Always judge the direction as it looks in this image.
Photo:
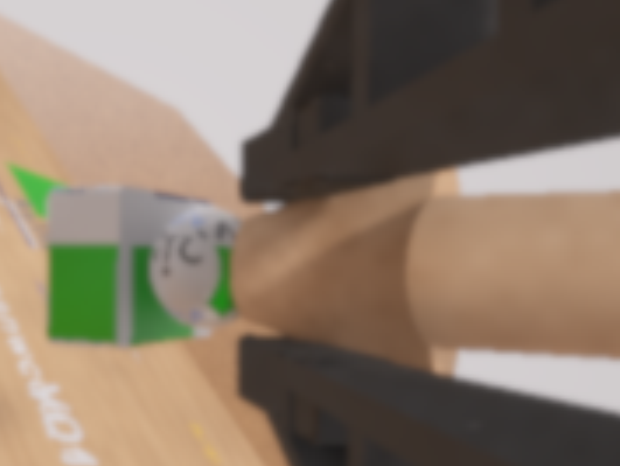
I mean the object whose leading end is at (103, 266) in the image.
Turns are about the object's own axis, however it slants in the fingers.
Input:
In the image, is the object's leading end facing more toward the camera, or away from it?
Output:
Away
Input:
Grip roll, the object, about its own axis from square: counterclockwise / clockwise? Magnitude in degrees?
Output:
0°
